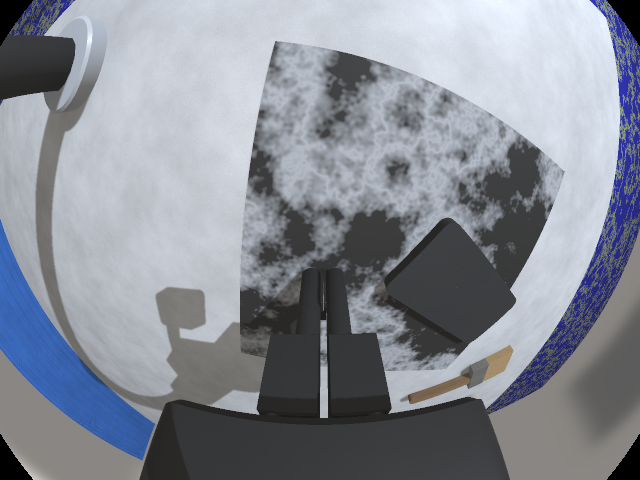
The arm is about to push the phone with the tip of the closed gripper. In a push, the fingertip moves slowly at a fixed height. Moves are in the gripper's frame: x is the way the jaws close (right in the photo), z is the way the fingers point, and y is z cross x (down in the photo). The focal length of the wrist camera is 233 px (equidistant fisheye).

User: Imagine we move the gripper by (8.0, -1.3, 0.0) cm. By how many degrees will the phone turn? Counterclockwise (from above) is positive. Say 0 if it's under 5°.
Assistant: -13
